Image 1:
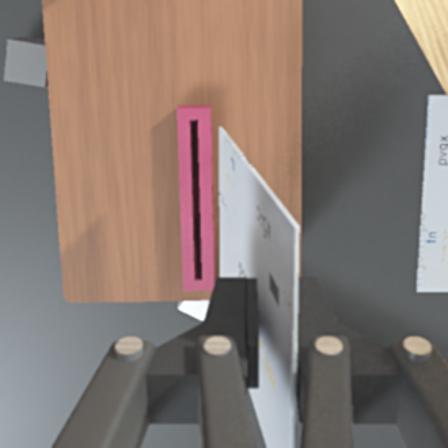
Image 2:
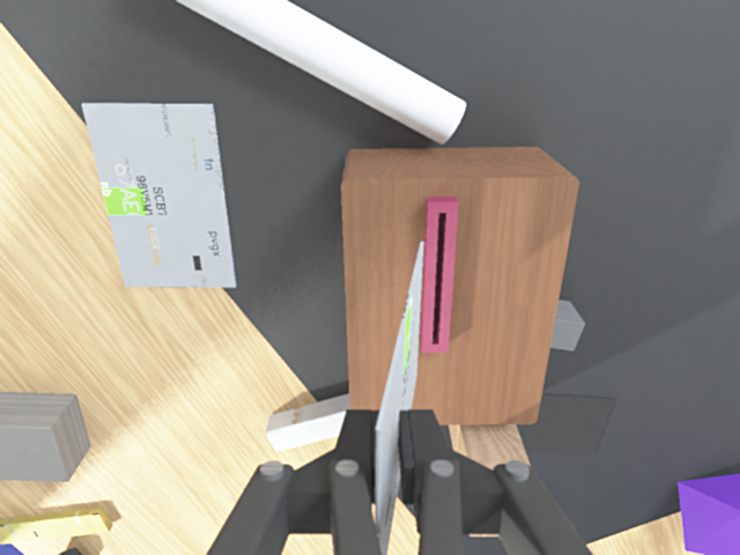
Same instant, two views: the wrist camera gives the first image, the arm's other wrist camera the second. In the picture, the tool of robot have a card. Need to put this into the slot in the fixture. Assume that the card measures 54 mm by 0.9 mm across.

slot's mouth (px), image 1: (196, 201)
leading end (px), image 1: (221, 214)
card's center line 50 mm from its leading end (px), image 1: (252, 285)
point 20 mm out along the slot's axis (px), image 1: (190, 222)
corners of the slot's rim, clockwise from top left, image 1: (189, 119), (198, 119), (202, 279), (194, 280)
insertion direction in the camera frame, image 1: [0.00, -0.18, 0.98]
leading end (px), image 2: (418, 312)
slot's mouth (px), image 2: (438, 282)
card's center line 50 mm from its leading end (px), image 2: (400, 410)
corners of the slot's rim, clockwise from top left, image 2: (438, 212), (446, 212), (438, 344), (432, 344)
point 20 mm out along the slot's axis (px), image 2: (445, 310)
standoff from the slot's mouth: 18.3 mm
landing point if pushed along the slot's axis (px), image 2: (414, 287)
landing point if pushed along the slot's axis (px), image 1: (223, 196)
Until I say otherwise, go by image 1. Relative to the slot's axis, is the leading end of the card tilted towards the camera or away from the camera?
away
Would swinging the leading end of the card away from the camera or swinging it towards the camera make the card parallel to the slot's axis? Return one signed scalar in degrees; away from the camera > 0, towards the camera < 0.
-2
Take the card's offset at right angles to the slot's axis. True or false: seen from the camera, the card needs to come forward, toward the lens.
False
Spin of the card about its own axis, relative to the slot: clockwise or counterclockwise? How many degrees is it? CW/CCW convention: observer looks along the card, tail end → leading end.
clockwise, 1 degree
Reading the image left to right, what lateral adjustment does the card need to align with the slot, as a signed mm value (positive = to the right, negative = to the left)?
-8.5 mm
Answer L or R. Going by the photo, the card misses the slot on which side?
R
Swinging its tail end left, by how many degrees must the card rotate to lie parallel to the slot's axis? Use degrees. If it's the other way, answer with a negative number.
10
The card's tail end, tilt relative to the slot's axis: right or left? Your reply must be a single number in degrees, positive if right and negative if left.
10
